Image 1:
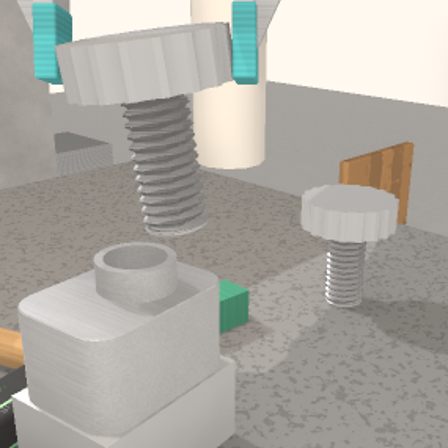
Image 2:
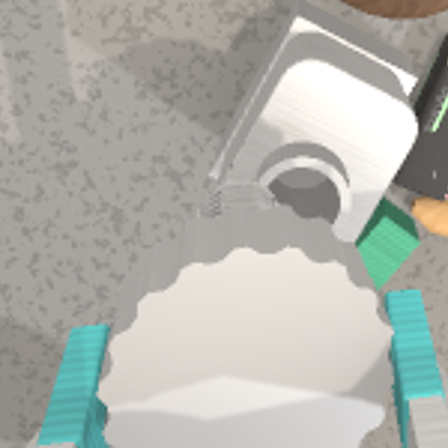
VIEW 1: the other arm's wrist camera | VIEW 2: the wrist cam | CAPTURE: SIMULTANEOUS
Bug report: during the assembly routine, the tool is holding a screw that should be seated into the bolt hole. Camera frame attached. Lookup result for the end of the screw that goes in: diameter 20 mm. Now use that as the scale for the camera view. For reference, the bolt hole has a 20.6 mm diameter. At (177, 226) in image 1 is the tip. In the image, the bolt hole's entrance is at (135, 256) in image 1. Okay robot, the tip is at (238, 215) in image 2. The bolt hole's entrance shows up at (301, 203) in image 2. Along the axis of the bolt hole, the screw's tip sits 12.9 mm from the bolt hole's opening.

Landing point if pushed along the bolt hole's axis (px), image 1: (178, 264)
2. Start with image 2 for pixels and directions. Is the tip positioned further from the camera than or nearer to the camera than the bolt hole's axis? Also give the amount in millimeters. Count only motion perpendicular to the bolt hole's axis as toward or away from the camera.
2.4 mm nearer
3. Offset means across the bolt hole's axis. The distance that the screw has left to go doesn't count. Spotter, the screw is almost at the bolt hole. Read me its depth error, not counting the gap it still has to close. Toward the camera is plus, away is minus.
+2.4 mm
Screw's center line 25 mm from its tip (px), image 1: (163, 146)
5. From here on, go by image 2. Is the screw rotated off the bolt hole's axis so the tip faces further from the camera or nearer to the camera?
Further
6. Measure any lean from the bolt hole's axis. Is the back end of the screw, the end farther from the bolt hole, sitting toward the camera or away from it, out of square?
Toward the camera
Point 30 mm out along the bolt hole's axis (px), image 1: (130, 165)
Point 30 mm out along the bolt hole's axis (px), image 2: (300, 269)
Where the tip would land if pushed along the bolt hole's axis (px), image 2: (243, 190)
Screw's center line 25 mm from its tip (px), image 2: (244, 273)
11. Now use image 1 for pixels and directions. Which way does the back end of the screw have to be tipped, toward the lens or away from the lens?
Toward the lens
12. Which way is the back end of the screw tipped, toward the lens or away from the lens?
Away from the lens
